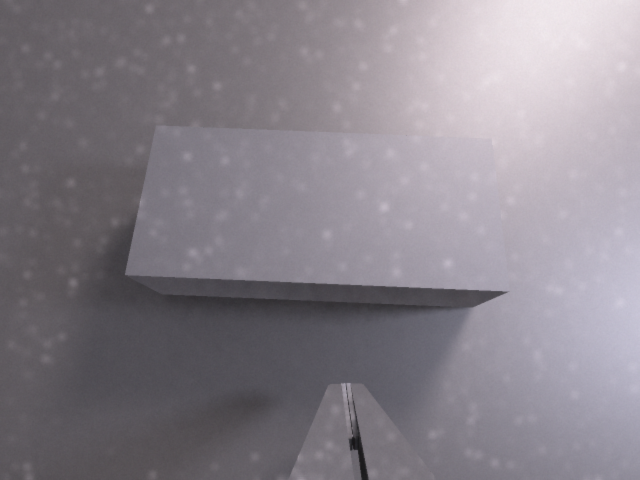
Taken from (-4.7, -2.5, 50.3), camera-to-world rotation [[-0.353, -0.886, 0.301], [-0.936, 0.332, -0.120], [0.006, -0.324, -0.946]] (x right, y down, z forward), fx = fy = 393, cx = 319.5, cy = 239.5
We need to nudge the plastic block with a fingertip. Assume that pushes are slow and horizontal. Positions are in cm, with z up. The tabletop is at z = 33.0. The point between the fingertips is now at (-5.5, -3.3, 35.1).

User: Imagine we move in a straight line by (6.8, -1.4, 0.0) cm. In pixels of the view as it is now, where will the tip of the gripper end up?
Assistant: (316, 213)

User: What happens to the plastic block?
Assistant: It slides along with almost no turn.
